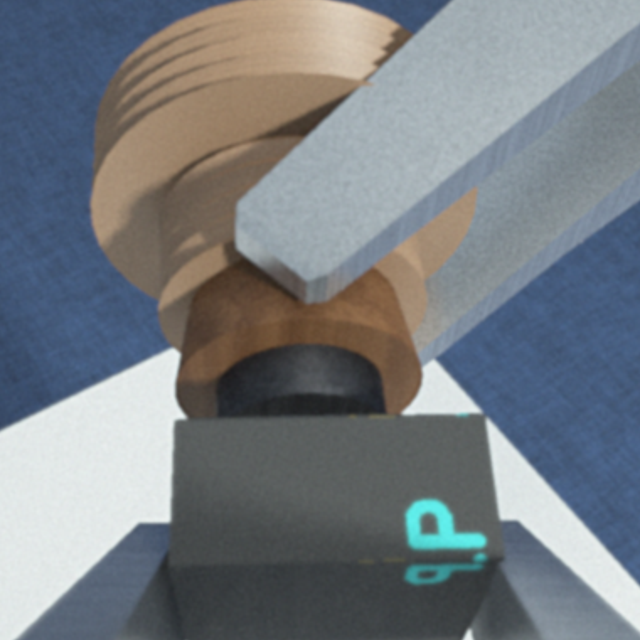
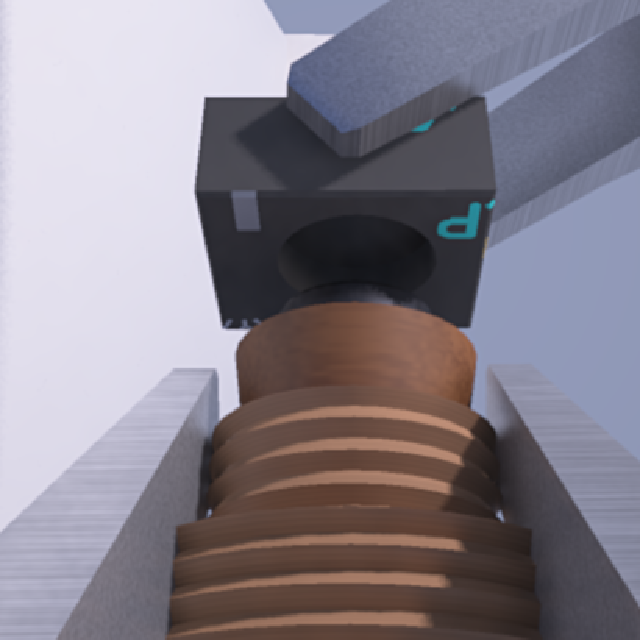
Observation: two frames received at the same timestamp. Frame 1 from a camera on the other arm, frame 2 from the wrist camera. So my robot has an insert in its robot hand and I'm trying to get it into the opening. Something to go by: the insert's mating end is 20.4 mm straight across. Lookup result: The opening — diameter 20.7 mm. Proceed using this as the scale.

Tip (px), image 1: (303, 434)
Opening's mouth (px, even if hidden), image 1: (337, 481)
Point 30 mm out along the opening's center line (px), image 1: (326, 271)
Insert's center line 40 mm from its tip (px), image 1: (283, 181)
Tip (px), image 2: (356, 319)
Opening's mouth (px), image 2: (357, 262)
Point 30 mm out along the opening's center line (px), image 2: (359, 483)
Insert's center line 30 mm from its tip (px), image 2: (353, 554)
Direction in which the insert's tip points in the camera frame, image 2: [0.01, -0.82, 0.57]
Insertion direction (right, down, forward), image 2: [-0.01, -0.80, 0.60]
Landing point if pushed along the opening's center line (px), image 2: (355, 278)
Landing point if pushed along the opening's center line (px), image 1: (304, 482)

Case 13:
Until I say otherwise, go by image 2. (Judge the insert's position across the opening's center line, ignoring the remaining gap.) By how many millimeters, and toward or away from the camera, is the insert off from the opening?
4 mm away from the camera.

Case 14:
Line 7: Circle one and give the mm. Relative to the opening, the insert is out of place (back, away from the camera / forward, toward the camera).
Back, away from the camera, 4 mm

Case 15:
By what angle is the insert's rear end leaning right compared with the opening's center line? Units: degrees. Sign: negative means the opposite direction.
-1

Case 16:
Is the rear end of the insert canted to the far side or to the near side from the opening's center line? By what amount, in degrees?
Far side, 2 degrees

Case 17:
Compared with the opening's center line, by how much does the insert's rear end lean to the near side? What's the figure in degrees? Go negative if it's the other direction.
-2

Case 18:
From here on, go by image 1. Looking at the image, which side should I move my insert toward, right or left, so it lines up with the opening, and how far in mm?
Right, 4 mm

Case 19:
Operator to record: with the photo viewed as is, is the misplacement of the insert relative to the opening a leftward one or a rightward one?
Leftward
